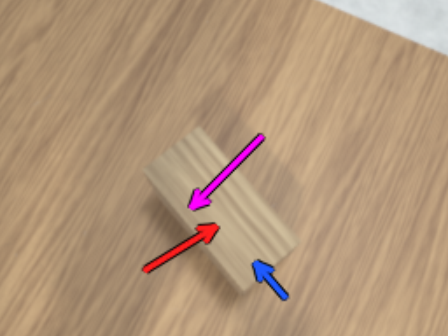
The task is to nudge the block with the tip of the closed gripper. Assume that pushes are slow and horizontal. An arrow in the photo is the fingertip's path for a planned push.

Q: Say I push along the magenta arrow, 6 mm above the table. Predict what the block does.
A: It slides, and turns counterclockwise by about 50° (seen from above).
